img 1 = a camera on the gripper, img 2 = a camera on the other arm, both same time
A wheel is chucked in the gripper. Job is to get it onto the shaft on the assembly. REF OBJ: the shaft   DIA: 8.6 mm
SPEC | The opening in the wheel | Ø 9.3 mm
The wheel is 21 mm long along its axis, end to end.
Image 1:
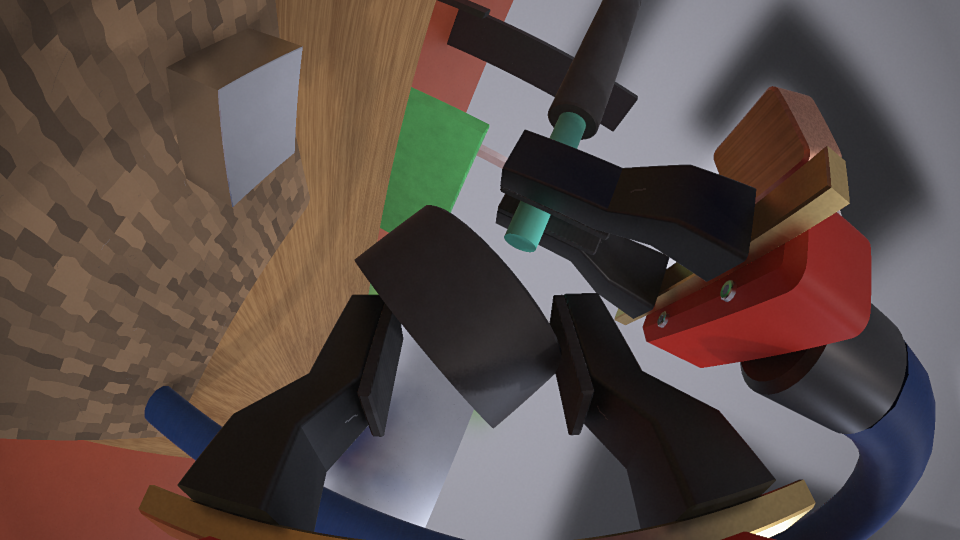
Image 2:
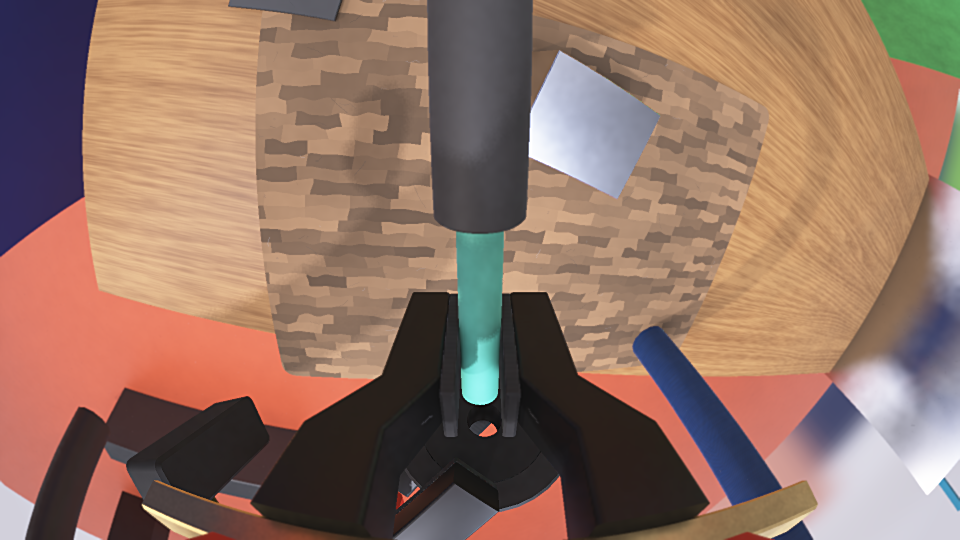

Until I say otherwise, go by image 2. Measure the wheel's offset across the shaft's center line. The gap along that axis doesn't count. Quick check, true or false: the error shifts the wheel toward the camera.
False
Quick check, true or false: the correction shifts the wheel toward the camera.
True
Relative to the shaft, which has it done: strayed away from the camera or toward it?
away
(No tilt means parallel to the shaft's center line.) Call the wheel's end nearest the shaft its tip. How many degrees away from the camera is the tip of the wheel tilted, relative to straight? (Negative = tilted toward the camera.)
-25°
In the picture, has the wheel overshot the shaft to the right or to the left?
It has overshot to the right.
